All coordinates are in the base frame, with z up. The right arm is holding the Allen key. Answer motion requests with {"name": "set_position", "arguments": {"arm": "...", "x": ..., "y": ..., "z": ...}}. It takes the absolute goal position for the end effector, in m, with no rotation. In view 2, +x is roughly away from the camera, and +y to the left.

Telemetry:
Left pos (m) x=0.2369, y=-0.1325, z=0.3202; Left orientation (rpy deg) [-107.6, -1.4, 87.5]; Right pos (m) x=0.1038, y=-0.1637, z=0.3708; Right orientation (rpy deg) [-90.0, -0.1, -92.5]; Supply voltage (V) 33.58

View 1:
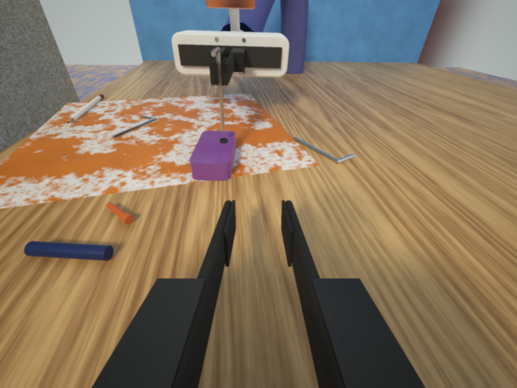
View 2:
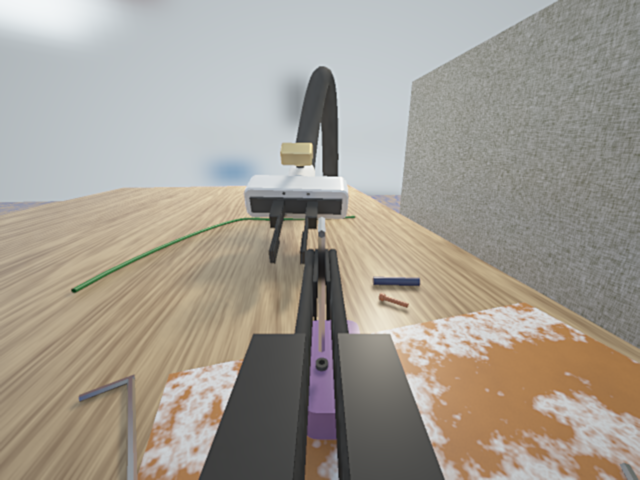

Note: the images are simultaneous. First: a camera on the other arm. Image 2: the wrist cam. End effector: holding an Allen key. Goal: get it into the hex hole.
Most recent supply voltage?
33.58 V

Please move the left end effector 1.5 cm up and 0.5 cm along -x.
{"name": "set_position", "arguments": {"arm": "left", "x": 0.2319, "y": -0.1325, "z": 0.3352}}
